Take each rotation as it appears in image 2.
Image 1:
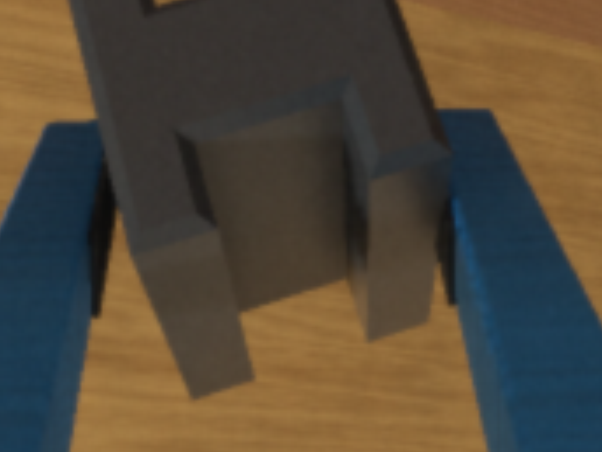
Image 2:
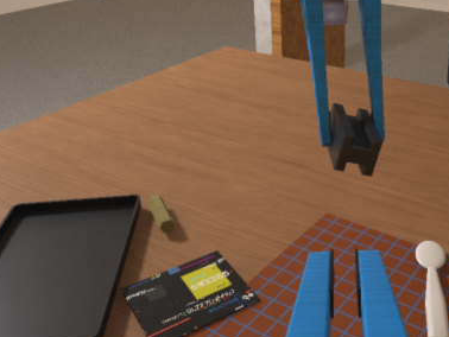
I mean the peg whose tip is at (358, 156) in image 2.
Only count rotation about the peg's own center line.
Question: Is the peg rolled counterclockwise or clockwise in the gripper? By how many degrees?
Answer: Clockwise, 15 degrees
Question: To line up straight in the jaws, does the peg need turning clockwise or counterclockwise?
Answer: Counterclockwise
